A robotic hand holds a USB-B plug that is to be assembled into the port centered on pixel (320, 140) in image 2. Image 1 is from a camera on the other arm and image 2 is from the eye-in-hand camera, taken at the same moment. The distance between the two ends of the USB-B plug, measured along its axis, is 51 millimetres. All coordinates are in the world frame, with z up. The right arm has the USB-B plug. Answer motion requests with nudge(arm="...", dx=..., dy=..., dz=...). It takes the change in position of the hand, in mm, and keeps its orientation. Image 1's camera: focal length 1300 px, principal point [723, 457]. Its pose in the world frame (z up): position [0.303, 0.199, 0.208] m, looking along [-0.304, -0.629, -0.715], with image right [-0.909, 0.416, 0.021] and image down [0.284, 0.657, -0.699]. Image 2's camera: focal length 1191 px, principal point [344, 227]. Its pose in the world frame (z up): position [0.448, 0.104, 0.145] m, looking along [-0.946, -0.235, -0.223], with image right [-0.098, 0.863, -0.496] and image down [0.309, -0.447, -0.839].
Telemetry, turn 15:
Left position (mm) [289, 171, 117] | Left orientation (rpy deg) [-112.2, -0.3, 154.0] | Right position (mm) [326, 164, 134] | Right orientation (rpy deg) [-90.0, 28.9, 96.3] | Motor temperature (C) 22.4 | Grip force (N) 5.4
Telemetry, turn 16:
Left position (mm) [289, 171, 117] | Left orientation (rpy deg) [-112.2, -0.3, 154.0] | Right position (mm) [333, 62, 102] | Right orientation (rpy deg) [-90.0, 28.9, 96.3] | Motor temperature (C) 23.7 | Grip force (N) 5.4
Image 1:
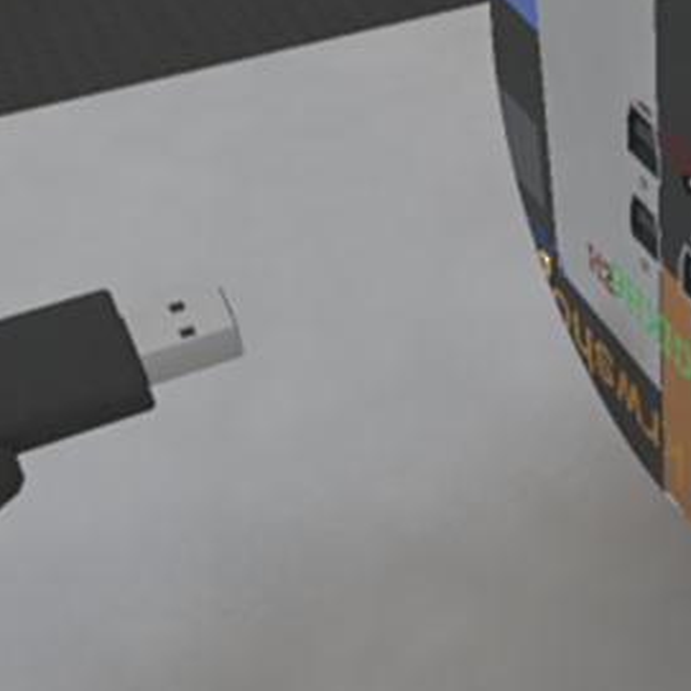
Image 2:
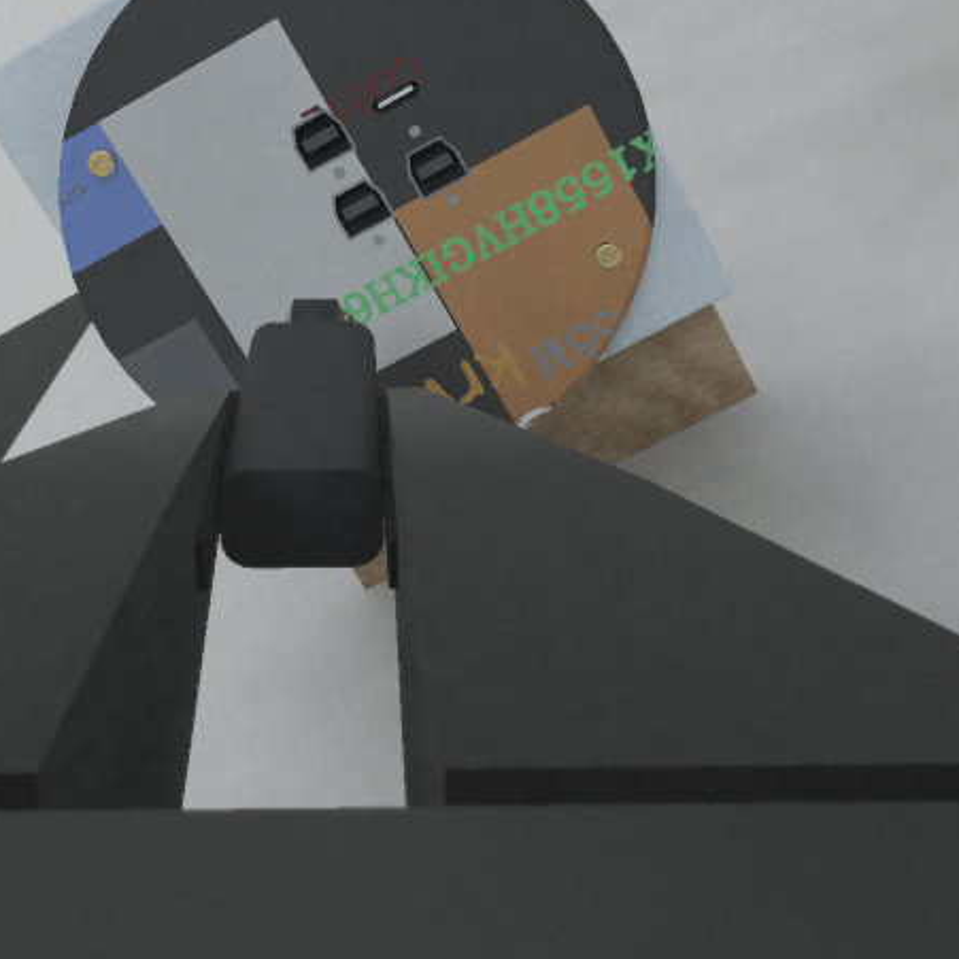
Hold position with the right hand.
nudge(arm="right", dx=0, dy=0, dz=0)
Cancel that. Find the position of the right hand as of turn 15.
[326, 164, 134]
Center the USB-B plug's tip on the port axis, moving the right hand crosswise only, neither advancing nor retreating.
nudge(arm="right", dx=-1, dy=6, dz=12)
